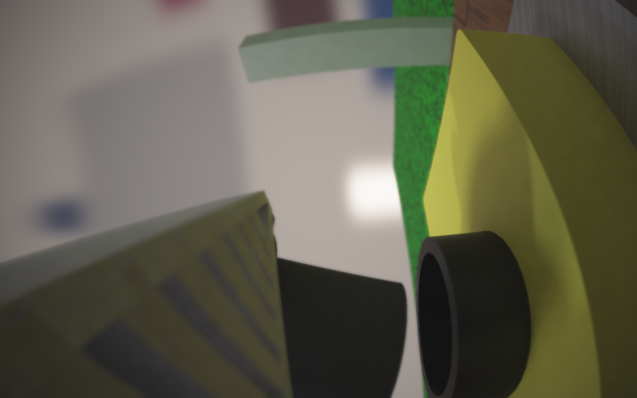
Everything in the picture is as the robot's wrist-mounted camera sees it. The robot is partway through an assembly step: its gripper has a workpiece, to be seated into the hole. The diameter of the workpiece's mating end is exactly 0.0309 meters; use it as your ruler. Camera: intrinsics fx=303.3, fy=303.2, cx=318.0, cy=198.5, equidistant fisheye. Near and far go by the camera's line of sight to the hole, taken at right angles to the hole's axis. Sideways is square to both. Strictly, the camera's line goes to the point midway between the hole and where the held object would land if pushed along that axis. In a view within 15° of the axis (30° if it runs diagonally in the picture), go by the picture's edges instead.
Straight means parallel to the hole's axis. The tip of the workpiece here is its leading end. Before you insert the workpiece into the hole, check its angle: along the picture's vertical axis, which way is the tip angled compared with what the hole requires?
Down
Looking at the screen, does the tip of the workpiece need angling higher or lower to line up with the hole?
Higher
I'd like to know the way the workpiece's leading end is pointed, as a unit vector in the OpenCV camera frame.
[0.97, 0.19, -0.11]
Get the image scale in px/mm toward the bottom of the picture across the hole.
4.5
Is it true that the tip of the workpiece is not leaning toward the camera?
Yes
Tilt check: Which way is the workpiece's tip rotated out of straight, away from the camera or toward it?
The tip is rotated 8.0° away from the camera.
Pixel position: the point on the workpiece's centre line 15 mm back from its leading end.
(313, 339)
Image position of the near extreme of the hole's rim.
(451, 318)
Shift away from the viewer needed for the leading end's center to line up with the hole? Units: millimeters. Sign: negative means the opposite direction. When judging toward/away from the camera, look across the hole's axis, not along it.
0.7
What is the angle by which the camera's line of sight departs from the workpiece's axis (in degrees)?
78.4
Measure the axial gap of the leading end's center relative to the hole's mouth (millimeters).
10.7
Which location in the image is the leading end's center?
(384, 353)
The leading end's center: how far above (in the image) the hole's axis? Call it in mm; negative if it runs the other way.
-5.2
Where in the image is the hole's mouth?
(431, 324)
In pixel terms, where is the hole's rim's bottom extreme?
(435, 395)
